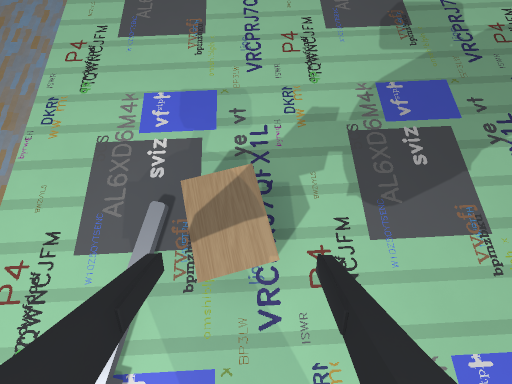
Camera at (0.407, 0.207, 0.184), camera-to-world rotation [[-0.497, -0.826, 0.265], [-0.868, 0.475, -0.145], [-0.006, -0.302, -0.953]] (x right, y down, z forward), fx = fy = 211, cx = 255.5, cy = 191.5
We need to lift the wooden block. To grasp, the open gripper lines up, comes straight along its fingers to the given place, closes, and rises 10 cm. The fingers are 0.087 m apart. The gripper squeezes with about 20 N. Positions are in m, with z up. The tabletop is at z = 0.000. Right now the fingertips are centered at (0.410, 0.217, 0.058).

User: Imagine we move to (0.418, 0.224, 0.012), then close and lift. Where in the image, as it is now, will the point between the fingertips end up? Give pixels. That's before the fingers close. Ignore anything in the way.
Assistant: (231, 256)

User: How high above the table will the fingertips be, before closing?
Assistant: 0.012 m

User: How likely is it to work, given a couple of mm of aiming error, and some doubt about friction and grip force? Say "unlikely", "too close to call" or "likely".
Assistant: likely

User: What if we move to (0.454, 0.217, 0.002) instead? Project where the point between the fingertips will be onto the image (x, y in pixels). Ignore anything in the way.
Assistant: (221, 214)

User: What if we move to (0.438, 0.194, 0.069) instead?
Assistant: (250, 196)

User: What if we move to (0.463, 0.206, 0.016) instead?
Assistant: (225, 196)

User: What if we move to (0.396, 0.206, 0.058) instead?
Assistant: (268, 274)

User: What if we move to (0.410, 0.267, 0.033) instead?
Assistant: (174, 302)

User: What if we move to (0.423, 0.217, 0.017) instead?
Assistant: (236, 246)

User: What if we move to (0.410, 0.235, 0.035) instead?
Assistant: (217, 276)
